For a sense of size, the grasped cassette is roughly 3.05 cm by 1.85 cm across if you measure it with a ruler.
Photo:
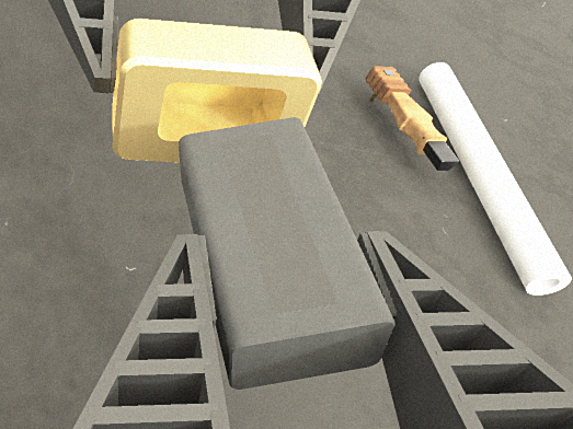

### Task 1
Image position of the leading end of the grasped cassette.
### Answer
(239, 152)
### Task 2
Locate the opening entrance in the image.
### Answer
(220, 115)
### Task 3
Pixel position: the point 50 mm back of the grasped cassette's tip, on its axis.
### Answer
(299, 328)
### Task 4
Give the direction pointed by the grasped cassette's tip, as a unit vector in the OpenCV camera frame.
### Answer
[-0.14, -0.72, 0.68]
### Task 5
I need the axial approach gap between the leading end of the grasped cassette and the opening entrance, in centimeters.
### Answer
1.18 cm
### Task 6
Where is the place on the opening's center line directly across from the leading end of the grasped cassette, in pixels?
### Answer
(226, 146)
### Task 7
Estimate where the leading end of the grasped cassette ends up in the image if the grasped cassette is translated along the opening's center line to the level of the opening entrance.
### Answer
(233, 121)
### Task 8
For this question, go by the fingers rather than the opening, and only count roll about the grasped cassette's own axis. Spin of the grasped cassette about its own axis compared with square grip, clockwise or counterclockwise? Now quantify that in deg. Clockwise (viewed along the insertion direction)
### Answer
Counterclockwise, 7°
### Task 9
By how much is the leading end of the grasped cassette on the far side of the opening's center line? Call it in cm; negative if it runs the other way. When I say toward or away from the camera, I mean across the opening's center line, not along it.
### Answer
0.28
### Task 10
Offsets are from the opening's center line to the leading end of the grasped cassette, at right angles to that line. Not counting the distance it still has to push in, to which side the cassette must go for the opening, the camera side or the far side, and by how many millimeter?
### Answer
To the camera side, 2.8 mm.
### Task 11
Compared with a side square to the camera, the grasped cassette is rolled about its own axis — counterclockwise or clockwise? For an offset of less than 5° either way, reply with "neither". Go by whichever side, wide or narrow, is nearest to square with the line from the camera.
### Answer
Clockwise
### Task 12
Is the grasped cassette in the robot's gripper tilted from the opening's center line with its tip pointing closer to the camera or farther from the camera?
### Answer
Closer
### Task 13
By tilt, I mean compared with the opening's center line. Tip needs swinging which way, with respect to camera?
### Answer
Away from the camera.
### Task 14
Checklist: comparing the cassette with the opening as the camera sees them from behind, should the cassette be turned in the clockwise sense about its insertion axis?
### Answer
Yes
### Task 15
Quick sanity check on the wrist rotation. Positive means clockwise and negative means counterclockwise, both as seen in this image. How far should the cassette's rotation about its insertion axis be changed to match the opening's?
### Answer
12°
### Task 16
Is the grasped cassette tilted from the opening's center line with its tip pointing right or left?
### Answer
Left
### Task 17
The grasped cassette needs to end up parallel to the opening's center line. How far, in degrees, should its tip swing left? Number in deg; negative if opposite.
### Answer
-5
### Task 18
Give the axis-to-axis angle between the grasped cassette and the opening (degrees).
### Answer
5°
